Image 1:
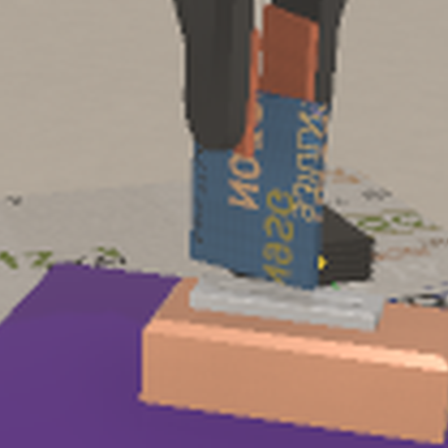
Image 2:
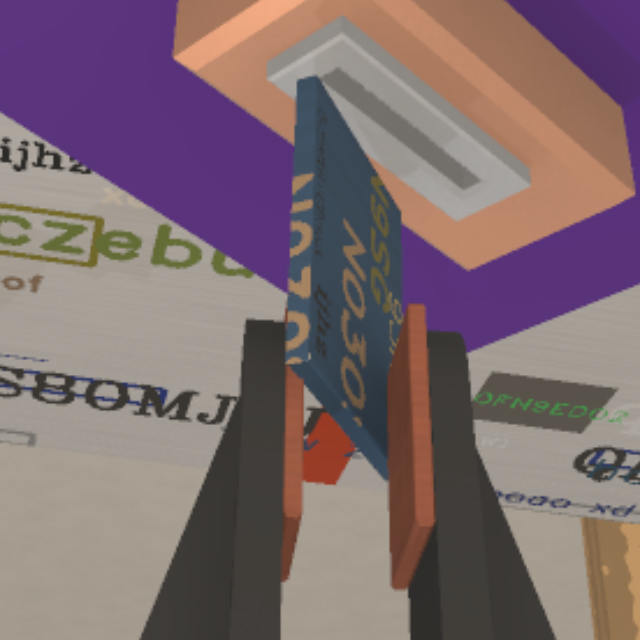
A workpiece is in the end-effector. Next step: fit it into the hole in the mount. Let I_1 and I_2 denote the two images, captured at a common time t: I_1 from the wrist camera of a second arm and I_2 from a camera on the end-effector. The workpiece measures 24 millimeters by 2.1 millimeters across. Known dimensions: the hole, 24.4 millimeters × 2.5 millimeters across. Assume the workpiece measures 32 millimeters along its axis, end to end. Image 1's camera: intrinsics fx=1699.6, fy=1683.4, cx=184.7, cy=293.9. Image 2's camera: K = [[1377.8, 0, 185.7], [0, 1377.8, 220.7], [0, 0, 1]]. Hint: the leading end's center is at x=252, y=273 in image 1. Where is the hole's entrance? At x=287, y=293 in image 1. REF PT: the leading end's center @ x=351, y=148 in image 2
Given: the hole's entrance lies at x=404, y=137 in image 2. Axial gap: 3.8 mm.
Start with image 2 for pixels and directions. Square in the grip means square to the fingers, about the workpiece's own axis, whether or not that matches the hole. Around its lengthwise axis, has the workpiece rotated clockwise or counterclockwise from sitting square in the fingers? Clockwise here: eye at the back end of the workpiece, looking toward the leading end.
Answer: counterclockwise

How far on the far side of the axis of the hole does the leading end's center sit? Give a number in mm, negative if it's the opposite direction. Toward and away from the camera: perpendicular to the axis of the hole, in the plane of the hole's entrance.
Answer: -3.0

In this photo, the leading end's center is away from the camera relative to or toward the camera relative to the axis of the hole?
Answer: toward

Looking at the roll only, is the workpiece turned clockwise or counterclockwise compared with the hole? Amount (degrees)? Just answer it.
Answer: clockwise, 19°

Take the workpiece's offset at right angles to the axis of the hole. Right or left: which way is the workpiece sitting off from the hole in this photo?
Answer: left

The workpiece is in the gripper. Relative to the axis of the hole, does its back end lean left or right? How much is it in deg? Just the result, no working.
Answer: left, 1°
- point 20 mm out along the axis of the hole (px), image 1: x=293, y=183
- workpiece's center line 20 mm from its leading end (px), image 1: x=257, y=162
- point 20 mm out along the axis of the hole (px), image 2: x=409, y=294
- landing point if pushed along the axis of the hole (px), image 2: x=351, y=120
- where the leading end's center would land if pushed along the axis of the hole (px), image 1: x=251, y=294
